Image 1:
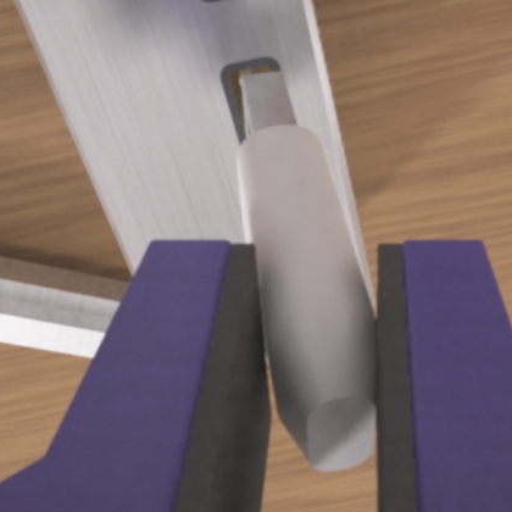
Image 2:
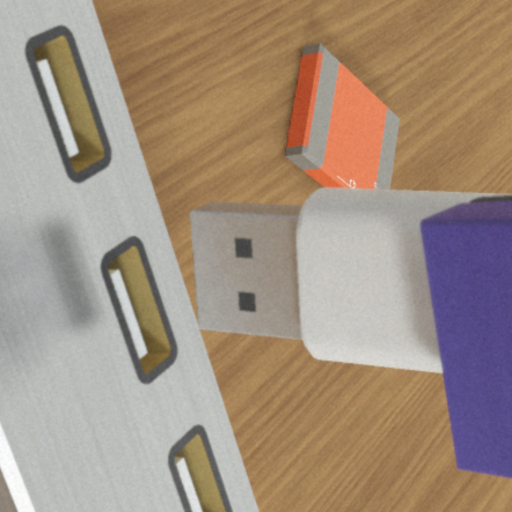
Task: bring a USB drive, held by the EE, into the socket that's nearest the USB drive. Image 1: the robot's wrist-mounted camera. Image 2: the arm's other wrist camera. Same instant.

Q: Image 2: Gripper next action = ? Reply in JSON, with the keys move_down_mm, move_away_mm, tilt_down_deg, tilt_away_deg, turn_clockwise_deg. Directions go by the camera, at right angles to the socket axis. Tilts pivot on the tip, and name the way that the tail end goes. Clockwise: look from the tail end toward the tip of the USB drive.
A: {"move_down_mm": 4.2, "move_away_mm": 0.5, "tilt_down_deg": -7, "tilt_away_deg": -8, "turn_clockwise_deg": -10}
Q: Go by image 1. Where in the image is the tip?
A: (264,118)
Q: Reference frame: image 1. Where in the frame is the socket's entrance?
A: (261,115)
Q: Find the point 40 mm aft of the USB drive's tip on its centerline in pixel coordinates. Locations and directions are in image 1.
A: (335,412)
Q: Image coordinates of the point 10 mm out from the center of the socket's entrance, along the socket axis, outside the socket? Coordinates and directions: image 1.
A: (263,155)
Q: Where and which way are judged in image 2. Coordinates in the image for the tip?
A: (204,265)
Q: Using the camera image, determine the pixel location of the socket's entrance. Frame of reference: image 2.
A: (140,310)
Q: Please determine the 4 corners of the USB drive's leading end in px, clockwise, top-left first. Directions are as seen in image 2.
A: (188,210), (210,200), (219,316), (197,330)
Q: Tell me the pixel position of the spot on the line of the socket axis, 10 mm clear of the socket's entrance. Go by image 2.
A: (218,307)
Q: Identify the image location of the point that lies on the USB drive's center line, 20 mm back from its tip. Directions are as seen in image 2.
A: (397,279)
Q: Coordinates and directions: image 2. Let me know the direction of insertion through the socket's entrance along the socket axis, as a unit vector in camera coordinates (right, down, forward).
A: [-0.79, 0.05, 0.61]
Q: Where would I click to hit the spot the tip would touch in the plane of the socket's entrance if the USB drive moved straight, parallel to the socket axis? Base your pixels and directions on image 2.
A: (134,269)
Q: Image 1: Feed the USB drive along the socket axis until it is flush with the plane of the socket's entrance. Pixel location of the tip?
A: (263,83)
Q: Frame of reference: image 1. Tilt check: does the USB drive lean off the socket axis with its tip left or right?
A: left
